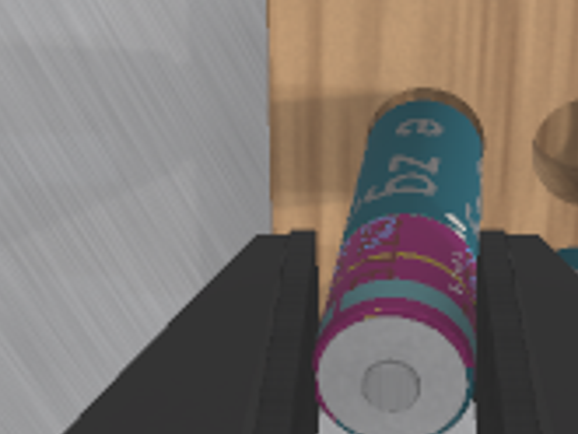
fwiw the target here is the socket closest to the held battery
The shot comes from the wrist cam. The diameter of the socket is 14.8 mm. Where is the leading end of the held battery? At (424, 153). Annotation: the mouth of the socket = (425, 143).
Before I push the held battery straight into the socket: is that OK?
Yes. It's lined up and straight, so push it straight in.
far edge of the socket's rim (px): (418, 196)
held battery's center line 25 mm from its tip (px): (411, 247)
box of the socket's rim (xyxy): [367, 87, 484, 196]
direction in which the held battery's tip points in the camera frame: [0.08, -0.52, 0.85]
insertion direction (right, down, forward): [0.07, -0.52, 0.85]
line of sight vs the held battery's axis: 23°
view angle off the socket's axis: 23°
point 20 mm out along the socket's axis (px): (416, 212)
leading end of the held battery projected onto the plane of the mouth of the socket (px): (425, 143)
